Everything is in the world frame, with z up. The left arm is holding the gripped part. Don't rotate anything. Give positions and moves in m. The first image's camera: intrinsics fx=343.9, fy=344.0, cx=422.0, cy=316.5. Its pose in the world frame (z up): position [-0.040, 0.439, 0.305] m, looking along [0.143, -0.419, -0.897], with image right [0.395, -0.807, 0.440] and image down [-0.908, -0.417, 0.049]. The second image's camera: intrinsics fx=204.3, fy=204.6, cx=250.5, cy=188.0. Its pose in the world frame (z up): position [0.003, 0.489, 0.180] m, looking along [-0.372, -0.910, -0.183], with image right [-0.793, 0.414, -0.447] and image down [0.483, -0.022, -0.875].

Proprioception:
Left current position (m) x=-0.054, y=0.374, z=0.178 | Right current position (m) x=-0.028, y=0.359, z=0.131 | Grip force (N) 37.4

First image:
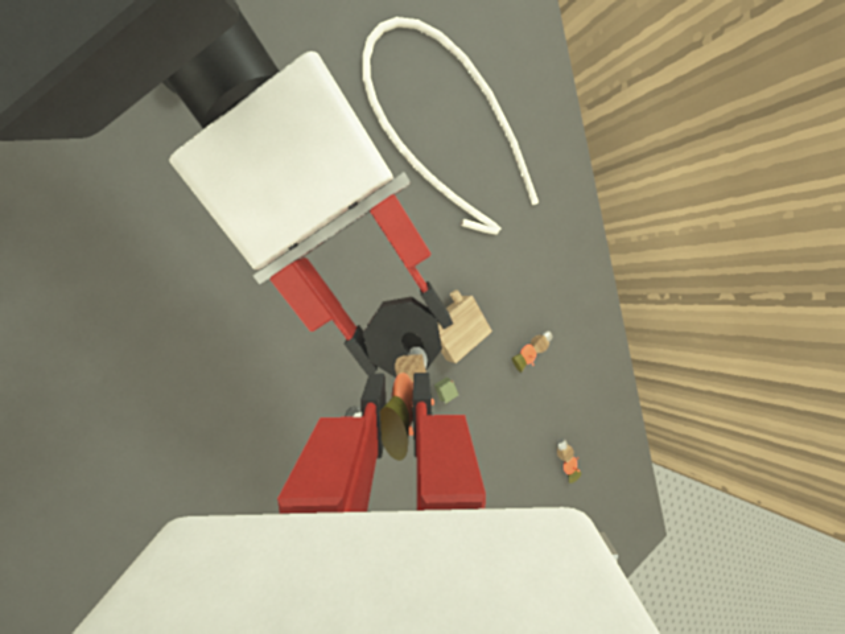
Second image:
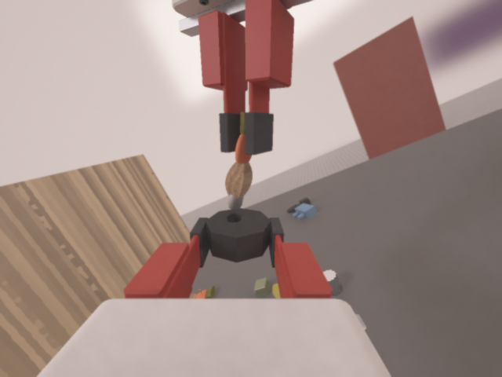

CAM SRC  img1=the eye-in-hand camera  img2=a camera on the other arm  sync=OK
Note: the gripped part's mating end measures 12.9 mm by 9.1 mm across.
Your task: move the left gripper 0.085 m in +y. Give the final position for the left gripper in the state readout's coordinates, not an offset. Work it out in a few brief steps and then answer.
Now at x=-0.054, y=0.374, z=0.178
Move by x=0.000, y=0.085, z=0.000
x: -0.054 + 0.000 = -0.054
y: 0.374 + 0.085 = 0.459
z: 0.178 + 0.000 = 0.178
=> x=-0.054, y=0.459, z=0.178
